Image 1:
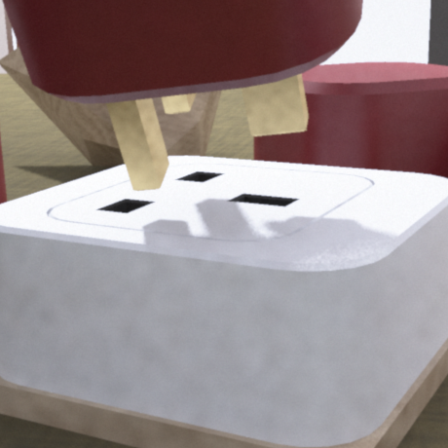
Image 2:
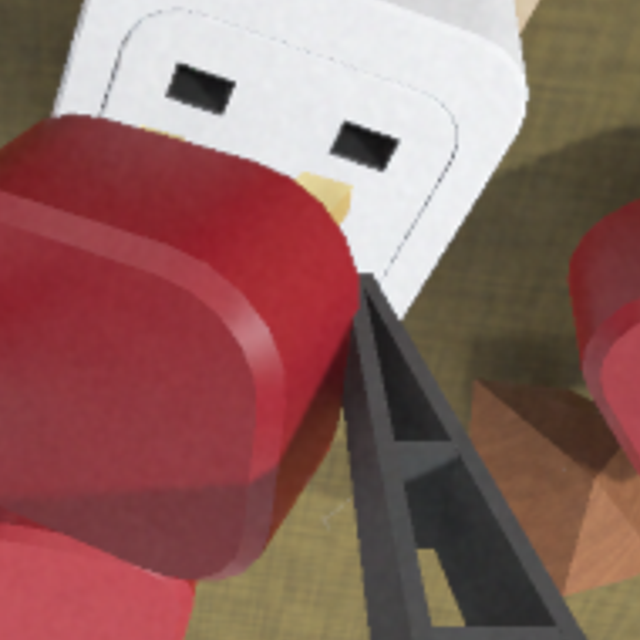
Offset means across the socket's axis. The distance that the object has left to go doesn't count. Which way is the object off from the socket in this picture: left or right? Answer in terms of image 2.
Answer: left

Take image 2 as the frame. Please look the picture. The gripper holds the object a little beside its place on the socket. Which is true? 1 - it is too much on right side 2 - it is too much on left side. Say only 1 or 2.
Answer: 2

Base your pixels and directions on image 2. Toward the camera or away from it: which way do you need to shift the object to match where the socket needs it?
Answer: Toward

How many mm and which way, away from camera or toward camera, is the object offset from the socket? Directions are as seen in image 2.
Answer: 2.3 mm away from the camera.

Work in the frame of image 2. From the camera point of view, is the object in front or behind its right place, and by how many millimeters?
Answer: Behind, 2.3 mm

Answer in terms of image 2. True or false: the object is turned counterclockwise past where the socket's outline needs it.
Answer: True

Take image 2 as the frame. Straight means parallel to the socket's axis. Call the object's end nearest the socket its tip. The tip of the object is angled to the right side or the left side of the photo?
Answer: It is angled to the right side.

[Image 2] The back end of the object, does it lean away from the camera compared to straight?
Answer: No

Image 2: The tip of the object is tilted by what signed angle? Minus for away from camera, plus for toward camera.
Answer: -5°

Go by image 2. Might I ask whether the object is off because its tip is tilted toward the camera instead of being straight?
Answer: No
